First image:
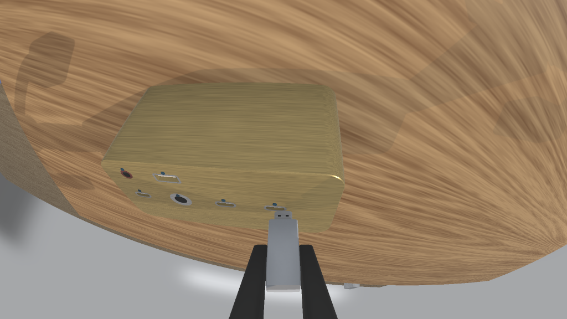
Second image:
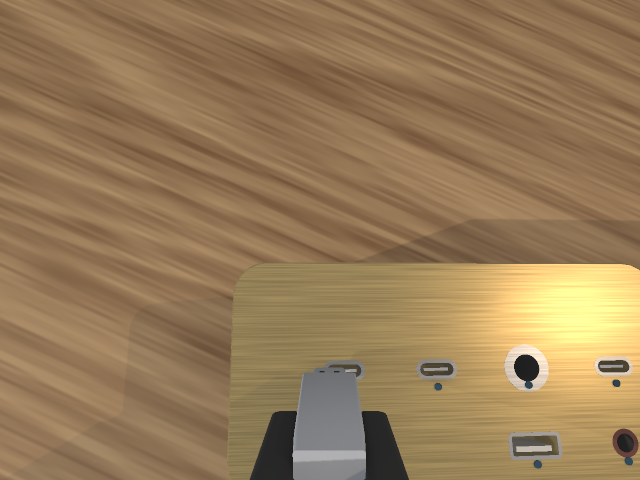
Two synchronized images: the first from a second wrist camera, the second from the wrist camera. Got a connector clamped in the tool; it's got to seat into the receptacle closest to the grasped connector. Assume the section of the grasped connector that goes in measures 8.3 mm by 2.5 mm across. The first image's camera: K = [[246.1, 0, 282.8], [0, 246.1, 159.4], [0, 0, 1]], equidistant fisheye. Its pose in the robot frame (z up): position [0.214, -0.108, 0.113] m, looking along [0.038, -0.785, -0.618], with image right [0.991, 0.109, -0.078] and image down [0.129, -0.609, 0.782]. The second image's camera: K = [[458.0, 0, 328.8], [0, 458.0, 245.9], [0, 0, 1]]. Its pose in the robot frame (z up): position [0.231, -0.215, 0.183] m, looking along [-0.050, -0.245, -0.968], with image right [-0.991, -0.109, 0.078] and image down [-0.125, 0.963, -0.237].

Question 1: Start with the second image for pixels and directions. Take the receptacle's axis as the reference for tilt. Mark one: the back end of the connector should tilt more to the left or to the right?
right

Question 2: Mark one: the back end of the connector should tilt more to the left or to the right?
right

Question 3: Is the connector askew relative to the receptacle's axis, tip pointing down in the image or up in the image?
Up

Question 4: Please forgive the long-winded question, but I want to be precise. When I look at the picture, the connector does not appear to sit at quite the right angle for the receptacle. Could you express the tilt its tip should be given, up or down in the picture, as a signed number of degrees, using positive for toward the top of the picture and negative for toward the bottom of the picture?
-20.3°

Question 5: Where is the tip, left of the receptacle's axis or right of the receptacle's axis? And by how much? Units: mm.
Left, 4.0 mm

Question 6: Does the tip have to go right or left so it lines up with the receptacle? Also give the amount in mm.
Right, 4.0 mm

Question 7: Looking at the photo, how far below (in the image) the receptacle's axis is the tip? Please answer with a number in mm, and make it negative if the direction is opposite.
+0.1

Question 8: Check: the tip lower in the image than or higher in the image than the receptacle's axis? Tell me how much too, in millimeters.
Lower, 0.1 mm

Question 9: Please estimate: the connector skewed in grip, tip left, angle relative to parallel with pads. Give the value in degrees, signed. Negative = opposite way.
0.0
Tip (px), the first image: (283, 212)
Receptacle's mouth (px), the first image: (275, 208)
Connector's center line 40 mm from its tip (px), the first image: (283, 286)
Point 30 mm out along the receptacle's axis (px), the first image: (268, 269)
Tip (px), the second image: (329, 371)
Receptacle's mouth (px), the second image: (344, 370)
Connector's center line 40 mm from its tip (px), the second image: (329, 462)
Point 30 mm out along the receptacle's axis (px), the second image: (360, 374)
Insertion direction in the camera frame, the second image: [-0.08, 0.24, 0.97]
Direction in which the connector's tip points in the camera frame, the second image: [0.00, -0.11, 0.99]
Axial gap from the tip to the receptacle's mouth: 2.0 mm
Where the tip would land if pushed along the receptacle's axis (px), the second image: (328, 371)
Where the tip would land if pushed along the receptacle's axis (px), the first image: (283, 208)
